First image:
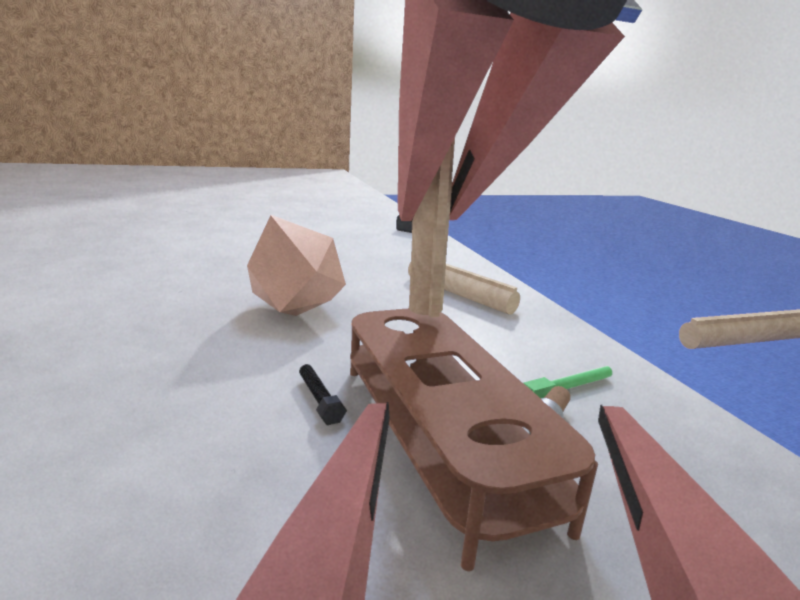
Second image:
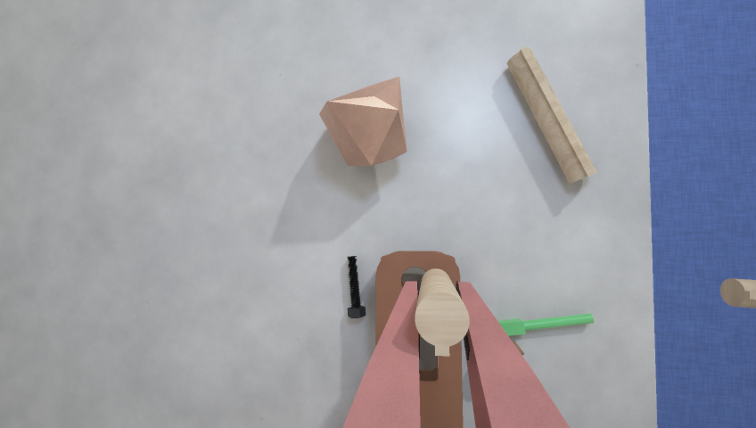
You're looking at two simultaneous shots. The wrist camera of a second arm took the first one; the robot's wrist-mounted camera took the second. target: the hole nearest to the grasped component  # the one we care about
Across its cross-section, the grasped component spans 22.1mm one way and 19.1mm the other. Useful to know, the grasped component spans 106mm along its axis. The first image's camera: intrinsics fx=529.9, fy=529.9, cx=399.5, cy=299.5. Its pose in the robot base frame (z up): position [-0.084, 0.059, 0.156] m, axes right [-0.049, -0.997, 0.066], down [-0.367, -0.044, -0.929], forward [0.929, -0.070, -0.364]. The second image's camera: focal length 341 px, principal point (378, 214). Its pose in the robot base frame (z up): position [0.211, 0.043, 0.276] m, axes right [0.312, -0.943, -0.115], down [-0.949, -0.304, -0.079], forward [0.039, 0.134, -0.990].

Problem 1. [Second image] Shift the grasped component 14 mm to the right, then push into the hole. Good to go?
No. That move goes the wrong way. Shift the grasped component 14 mm to the left. Then guide it straight in.
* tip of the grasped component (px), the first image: (425, 308)
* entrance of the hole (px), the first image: (401, 323)
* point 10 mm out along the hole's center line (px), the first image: (403, 306)
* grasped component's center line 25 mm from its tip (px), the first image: (428, 265)
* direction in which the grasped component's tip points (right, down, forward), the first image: [-0.04, 0.93, 0.38]
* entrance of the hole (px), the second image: (415, 281)
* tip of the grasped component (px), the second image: (435, 283)
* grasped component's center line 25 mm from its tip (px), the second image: (436, 288)
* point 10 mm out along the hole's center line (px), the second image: (415, 283)
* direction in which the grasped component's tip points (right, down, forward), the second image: [0.15, 0.08, 0.99]
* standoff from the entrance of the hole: 8 mm
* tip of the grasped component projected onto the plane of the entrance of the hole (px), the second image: (435, 281)
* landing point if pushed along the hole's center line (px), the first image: (424, 321)
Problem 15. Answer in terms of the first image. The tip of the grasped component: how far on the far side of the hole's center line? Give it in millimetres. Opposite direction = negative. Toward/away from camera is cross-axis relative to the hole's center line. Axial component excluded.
6
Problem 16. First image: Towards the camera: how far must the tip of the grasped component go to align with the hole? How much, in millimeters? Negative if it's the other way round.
6
